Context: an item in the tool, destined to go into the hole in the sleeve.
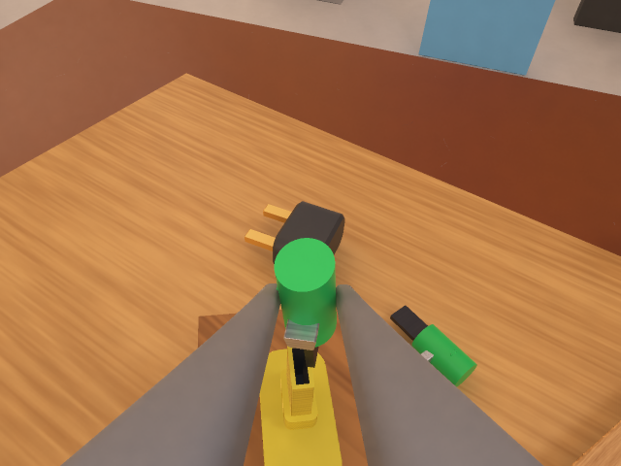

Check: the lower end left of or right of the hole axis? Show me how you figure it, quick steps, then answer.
Lower end at [313, 351], hole at [300, 365]
Gap along the axis ≈ 4.8 mm
Pushed straight in, it lands at [313, 359]
Its miss has a component of 11.9 px right
Scale that way ≈ 3.37 px/mm
Offset = 11.9 / 3.37 = 3.5 mm
Answer: right
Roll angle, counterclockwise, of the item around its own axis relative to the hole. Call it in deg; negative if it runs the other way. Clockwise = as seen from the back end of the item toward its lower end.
-18
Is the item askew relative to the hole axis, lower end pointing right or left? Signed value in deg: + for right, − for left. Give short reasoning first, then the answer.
Lower end at [313, 351]
30 mm back along its center line: [307, 295]
If it were straight, that would be at [320, 288]
The difference has a component of 12.0 px left
At about 4.06 px/mm, that's 12.0 / 4.06 = 3.0 mm
Its back end leans asin(3.0 / 30) = 6° that way, so its lower end points right
Answer: 6
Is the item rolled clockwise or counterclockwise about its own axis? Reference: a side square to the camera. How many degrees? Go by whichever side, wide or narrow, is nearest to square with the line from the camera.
16° clockwise
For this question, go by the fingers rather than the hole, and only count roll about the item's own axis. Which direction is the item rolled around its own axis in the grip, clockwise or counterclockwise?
clockwise
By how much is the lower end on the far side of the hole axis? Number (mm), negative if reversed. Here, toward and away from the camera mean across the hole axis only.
2.3
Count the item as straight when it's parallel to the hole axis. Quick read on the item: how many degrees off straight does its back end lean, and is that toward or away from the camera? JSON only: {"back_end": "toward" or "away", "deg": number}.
{"back_end": "toward", "deg": 4}
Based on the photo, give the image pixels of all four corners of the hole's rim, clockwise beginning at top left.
[291, 348], [304, 347], [309, 383], [296, 384]
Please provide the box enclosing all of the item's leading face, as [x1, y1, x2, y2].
[306, 335, 320, 367]
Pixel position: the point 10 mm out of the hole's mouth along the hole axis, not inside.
[301, 347]
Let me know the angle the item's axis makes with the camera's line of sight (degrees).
27
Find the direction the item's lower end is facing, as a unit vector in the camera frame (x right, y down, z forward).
[0.05, 0.64, 0.77]
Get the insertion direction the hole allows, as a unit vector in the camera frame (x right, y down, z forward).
[-0.05, 0.69, 0.72]
